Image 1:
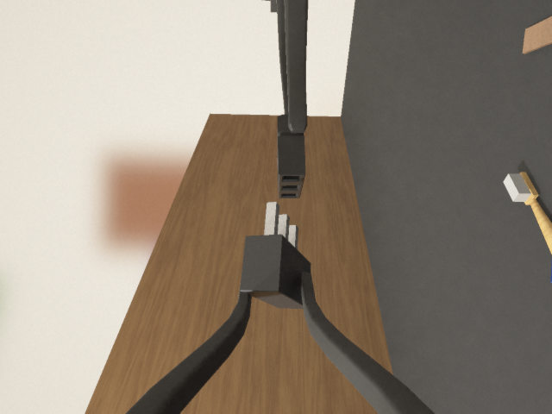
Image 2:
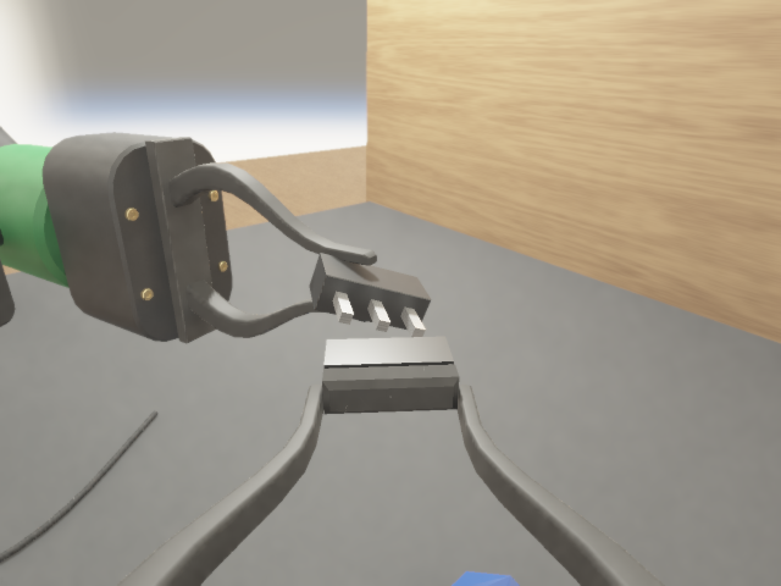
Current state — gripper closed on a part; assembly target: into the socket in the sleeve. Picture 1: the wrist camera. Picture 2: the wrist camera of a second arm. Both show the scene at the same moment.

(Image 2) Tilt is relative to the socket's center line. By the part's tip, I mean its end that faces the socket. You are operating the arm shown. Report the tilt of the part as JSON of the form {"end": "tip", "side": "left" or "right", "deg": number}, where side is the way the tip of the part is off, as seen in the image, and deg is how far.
{"end": "tip", "side": "right", "deg": 9}
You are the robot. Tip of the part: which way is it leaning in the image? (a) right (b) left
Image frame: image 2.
a
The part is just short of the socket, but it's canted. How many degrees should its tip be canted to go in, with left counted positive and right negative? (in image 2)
+9°
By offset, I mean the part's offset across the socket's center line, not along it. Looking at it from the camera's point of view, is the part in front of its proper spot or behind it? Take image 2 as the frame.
front
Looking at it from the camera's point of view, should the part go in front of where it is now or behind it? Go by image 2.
behind
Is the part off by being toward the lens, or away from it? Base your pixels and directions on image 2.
Toward the lens, 2.9 mm.
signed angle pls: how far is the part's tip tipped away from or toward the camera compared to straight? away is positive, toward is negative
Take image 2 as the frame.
+6°
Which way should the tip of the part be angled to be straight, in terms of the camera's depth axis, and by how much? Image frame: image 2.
Toward the camera, 6°
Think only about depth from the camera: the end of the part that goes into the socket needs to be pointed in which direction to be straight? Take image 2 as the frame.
Toward the camera
